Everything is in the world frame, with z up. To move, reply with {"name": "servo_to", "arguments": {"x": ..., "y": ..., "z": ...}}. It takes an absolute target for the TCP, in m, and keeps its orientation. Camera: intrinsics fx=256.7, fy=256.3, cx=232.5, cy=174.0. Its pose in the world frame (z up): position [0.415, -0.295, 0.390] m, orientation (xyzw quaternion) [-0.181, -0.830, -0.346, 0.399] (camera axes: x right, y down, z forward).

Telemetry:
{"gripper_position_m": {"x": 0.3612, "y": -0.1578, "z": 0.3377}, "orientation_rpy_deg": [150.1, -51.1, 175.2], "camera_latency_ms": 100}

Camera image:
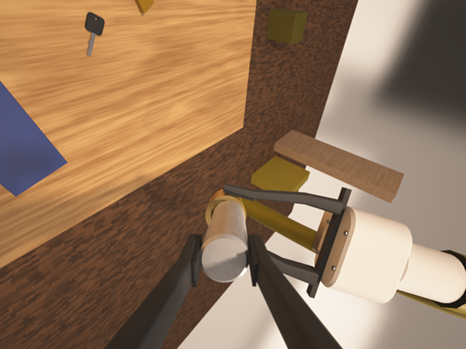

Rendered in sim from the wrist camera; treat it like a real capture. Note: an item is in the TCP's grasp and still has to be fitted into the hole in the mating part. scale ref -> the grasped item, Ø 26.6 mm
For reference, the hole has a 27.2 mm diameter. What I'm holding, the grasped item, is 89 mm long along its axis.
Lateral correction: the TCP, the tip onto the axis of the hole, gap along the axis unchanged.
{"name": "servo_to", "arguments": {"x": 0.3640, "y": -0.1564, "z": 0.3364}}
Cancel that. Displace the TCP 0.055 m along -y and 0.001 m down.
{"name": "servo_to", "arguments": {"x": 0.3612, "y": -0.2128, "z": 0.3367}}
